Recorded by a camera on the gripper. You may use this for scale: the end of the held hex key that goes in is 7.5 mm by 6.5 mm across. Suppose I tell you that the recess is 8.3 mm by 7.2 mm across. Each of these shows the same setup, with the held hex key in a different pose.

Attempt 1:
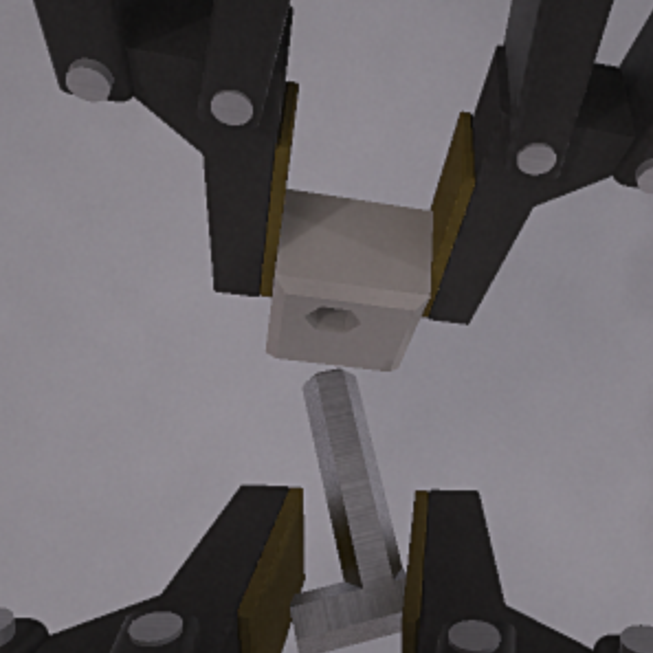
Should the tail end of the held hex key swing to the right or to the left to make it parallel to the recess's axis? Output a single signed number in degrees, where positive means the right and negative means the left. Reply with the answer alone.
-17
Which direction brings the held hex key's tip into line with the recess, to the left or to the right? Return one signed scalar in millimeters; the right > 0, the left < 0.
-0.1
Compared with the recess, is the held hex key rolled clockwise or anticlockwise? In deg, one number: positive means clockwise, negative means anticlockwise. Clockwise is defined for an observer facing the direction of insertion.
-6
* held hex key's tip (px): (328, 378)
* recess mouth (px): (333, 320)
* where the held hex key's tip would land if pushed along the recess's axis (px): (333, 320)
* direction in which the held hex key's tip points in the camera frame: [-0.26, -0.88, 0.40]

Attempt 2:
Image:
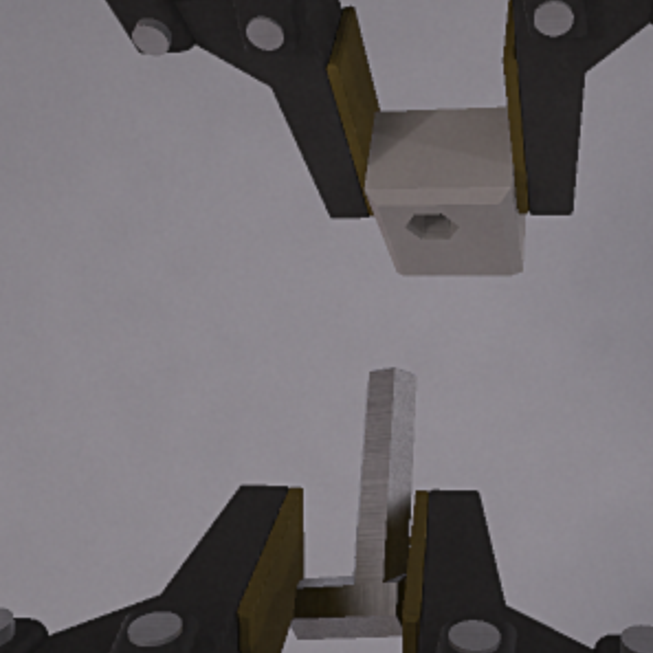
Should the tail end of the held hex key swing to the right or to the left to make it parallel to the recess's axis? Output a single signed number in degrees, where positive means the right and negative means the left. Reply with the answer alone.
-3
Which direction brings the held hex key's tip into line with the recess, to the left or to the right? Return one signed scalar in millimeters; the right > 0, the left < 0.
3.5
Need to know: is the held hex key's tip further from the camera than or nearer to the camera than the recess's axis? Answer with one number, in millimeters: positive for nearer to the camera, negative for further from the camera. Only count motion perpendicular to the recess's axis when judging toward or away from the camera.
-1.9
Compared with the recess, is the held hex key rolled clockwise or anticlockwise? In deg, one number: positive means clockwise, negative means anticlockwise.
-12
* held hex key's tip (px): (391, 376)
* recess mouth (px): (431, 227)
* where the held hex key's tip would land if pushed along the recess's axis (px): (408, 231)
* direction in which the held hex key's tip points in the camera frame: [0.03, -0.88, 0.48]
